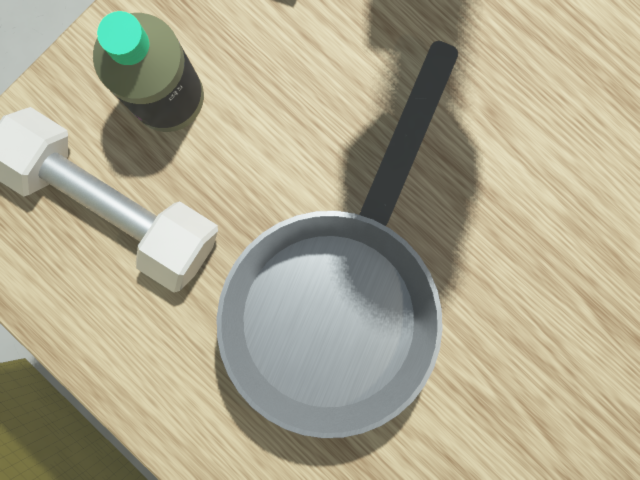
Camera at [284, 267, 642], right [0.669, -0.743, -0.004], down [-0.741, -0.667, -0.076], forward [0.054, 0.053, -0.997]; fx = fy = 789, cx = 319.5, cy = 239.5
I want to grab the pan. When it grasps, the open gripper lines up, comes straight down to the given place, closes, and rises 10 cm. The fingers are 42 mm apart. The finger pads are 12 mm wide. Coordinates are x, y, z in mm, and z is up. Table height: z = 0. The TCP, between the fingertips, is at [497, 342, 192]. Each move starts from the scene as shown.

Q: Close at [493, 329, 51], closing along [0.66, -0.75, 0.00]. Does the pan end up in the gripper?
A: No.

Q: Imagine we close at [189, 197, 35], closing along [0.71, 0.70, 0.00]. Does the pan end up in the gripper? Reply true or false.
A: false
